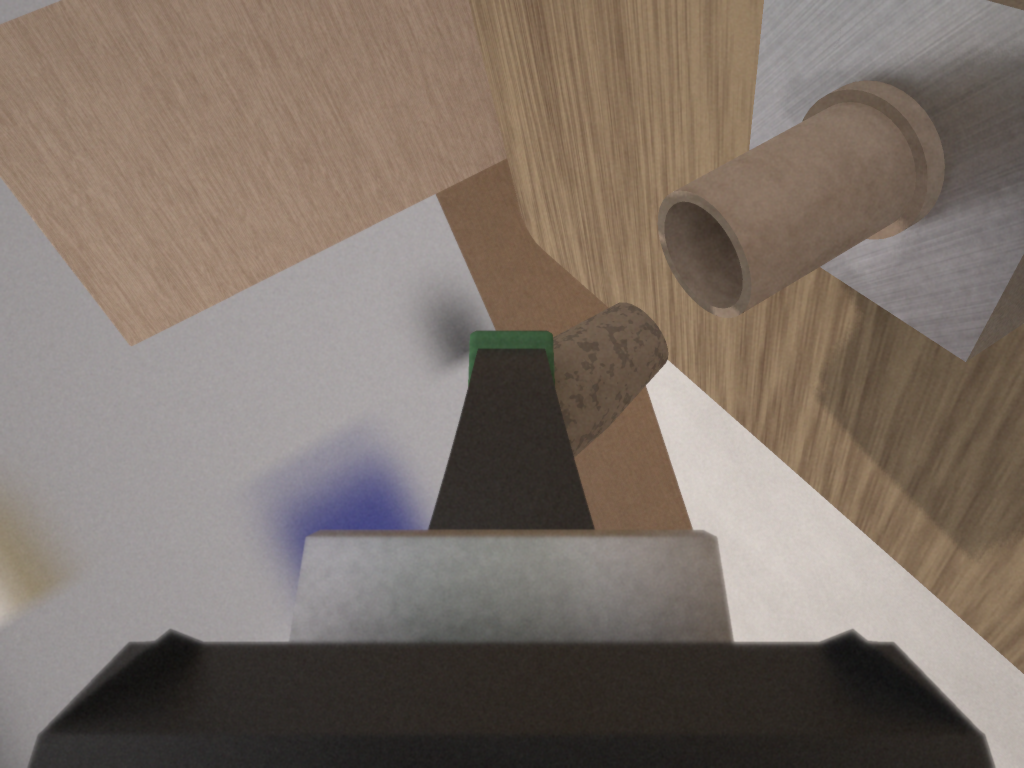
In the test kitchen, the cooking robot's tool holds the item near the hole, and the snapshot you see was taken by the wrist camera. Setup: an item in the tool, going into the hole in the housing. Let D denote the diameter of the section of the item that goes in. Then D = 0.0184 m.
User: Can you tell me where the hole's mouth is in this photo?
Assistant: (701, 256)

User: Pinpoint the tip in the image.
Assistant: (638, 335)

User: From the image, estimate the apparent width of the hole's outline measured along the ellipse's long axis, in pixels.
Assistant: 117

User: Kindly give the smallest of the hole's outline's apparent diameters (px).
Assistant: 61

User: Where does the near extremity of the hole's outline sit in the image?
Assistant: (729, 238)

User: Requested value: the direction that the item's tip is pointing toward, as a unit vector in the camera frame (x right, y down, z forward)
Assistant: [0.76, -0.56, 0.33]

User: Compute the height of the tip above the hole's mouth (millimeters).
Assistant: 10

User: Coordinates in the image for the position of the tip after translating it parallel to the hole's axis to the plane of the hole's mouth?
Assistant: (683, 309)

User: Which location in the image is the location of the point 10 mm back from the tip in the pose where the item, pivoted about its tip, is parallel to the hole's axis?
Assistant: (592, 362)

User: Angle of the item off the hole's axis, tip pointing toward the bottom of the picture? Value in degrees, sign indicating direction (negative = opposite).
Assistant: -6

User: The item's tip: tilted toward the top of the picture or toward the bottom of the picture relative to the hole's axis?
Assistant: Up

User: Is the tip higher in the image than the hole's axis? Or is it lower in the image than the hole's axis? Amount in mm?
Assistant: 6 mm lower

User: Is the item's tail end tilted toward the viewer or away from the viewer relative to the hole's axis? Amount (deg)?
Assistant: 9 degrees toward

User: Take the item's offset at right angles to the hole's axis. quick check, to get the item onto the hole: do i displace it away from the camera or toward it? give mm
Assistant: toward the camera, 15 mm

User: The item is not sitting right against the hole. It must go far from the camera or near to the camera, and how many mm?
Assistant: Near to the camera, by 15 mm.
